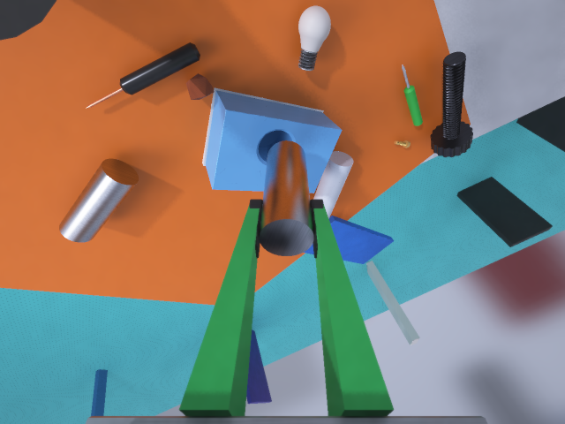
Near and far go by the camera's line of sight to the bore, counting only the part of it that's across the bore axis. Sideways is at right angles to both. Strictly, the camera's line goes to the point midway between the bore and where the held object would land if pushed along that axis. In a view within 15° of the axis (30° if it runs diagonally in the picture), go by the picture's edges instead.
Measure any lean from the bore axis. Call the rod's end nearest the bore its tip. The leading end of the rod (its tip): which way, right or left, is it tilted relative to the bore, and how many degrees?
Right, 17°
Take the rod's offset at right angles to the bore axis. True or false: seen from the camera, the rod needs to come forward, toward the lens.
False
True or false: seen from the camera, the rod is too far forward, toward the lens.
True
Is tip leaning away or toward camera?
away
